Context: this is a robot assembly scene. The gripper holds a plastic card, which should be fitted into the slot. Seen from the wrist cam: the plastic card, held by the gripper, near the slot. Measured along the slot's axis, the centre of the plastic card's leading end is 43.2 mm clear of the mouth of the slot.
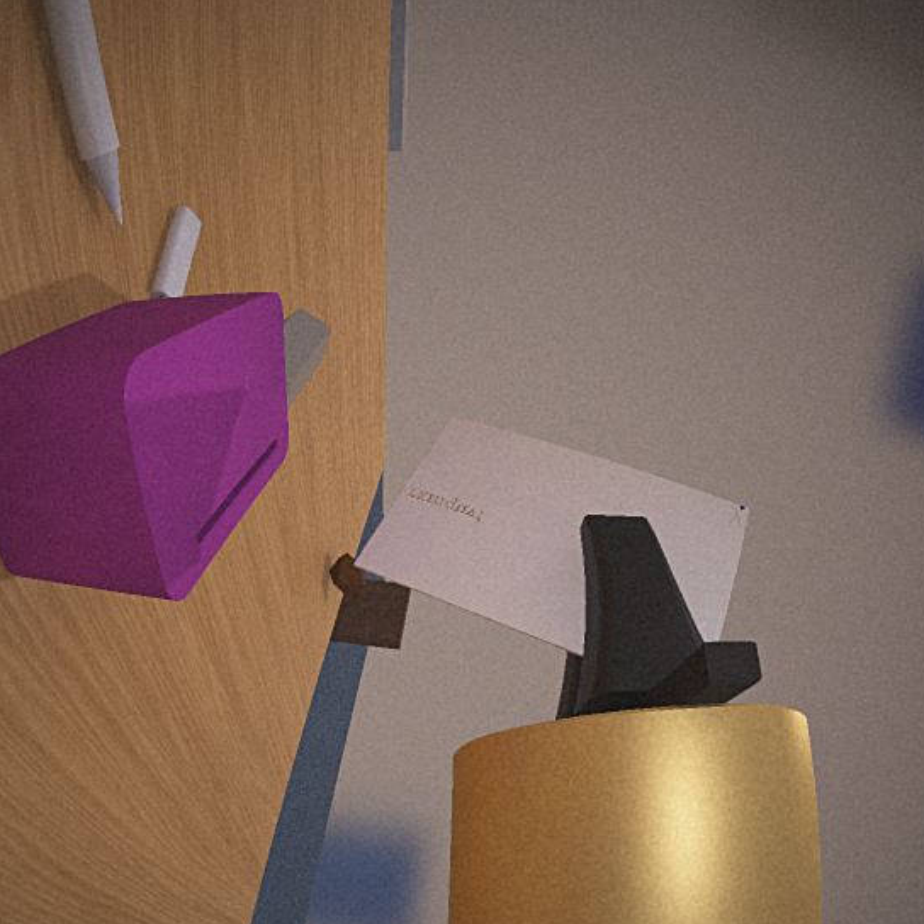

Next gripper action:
Swing the plastic card's back end 11 degrees up in the image and 20 degrees farther from the camera, pivoting on its leading end. Turn it 26 degrees clockwise, as seen from its back end. Shift the plastic card 3.6 mm down in the image and 6.3 mm closer to the camera. Then slide it straight in.
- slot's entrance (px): [243, 484]
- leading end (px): [406, 484]
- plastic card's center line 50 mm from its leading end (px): [588, 544]
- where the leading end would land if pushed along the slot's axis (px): [253, 472]
